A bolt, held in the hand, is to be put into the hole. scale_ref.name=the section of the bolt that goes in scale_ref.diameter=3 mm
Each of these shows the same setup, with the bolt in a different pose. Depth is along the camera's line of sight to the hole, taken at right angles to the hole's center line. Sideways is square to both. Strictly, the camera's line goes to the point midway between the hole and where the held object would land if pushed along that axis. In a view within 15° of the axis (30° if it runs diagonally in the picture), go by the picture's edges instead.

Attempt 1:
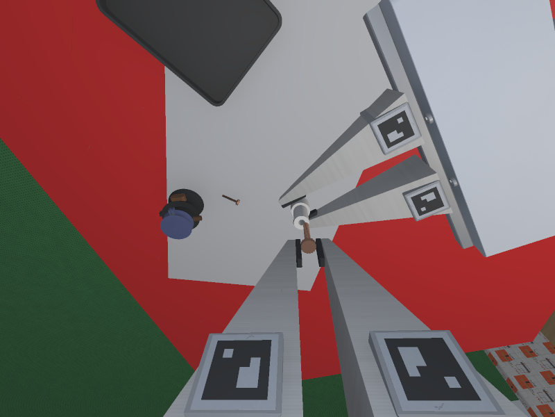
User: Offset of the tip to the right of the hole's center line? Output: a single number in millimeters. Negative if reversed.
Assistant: 2.2

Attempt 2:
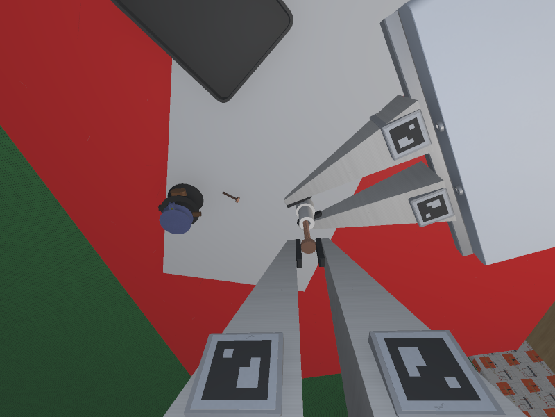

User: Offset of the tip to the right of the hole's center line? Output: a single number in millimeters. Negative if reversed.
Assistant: -0.6

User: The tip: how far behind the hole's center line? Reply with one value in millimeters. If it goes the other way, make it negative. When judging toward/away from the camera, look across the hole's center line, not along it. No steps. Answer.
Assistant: -2.3

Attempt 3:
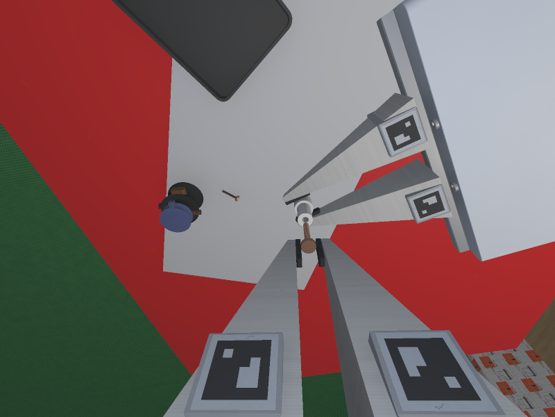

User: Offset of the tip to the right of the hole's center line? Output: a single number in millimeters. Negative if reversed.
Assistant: 0.0

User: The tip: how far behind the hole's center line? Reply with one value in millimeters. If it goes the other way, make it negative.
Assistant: 0.0

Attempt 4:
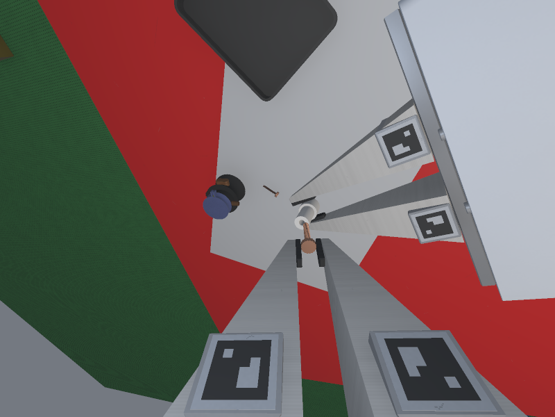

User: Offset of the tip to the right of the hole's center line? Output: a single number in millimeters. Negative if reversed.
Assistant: 2.4

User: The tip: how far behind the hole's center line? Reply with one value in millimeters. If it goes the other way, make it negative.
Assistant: -3.2

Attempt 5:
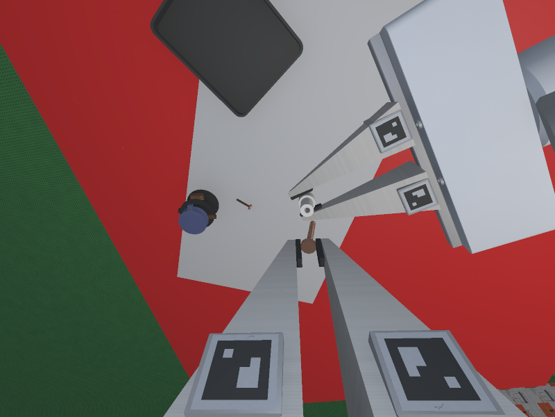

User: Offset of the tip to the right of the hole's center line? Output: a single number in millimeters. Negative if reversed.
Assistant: 3.1

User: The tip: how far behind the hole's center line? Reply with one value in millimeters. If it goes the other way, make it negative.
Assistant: -1.4

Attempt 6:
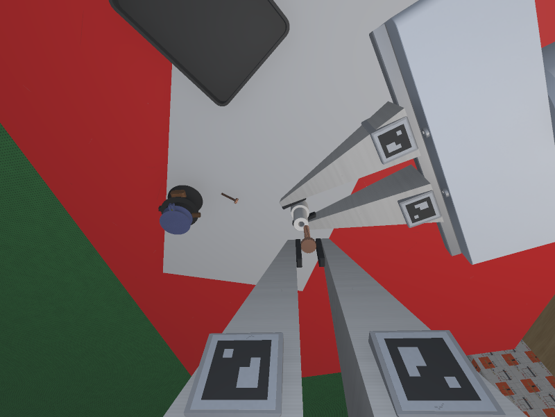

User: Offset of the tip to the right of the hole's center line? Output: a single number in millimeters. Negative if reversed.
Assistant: 2.6

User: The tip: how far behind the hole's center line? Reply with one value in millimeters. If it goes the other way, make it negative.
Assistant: -2.2

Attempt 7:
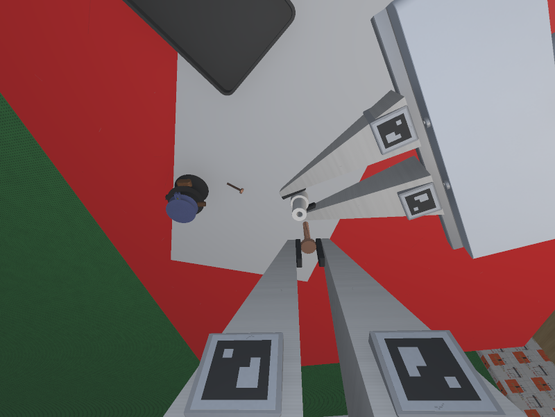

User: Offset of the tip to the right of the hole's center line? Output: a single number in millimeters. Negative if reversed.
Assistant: 3.4

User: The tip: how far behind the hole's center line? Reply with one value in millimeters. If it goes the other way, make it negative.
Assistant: -0.2

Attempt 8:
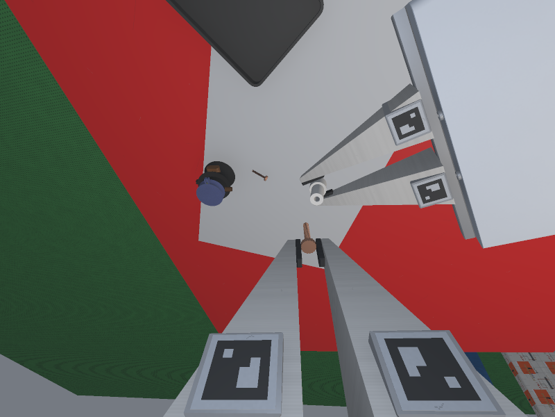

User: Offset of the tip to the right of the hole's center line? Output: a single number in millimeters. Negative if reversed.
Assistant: -4.1

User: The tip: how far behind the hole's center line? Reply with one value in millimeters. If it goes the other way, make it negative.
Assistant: 1.7
